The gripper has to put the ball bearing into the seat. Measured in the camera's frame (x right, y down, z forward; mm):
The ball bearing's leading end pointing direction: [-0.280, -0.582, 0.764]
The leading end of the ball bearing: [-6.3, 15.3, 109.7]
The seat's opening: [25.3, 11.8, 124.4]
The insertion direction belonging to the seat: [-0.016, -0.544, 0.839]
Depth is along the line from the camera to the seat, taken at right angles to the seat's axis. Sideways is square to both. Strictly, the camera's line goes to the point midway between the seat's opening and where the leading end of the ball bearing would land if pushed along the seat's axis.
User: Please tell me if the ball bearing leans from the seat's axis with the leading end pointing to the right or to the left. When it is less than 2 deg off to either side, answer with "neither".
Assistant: Left
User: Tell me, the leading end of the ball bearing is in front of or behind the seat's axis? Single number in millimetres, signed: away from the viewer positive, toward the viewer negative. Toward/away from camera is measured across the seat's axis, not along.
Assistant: -9.6
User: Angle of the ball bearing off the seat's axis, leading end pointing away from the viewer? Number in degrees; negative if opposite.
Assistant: -7
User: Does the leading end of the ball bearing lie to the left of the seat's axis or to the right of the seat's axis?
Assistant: Left
